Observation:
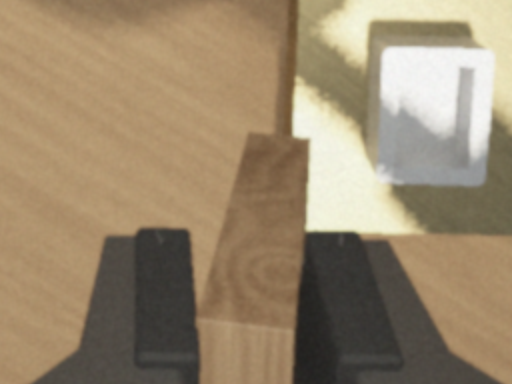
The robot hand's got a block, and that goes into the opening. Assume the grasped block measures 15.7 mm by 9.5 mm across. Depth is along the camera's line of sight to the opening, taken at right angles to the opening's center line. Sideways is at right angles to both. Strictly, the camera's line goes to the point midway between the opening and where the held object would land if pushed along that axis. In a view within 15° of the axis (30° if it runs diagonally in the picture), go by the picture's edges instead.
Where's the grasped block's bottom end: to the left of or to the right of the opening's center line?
left
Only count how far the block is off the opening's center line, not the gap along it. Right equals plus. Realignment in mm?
28.8 mm
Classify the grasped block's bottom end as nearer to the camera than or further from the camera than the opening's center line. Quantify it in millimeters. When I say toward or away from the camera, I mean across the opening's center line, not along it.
nearer, 20.4 mm
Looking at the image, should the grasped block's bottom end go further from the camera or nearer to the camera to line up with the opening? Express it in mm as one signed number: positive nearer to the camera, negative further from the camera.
-20.4
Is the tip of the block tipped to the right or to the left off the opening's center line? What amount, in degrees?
right, 9°
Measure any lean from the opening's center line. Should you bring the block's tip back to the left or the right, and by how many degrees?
The left, 9°
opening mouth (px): [434, 117]
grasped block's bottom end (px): [277, 183]
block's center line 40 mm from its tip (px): [253, 327]
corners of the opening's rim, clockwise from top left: [400, 64], [475, 66], [468, 169], [394, 167]
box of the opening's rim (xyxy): [394, 64, 475, 169]
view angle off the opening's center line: 24°
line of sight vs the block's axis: 23°
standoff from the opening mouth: 40.9 mm
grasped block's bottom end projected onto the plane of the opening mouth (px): [254, 102]
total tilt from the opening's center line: 10°
